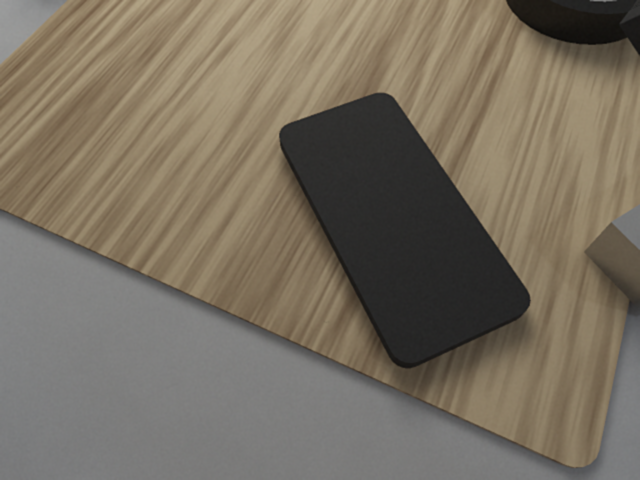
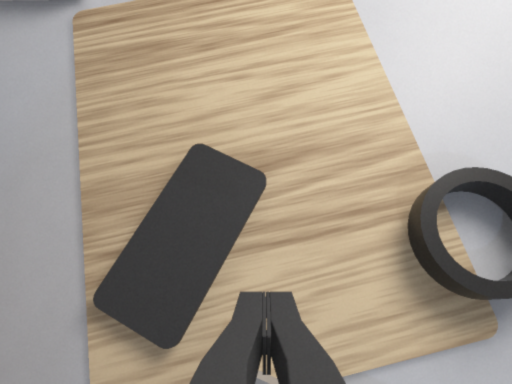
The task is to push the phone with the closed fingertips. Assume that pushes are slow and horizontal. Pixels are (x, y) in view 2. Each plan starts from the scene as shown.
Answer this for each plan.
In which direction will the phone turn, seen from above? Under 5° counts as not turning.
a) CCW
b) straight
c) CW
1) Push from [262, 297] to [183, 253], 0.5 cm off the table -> c
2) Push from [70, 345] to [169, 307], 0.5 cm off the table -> a
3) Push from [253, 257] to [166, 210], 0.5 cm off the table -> a
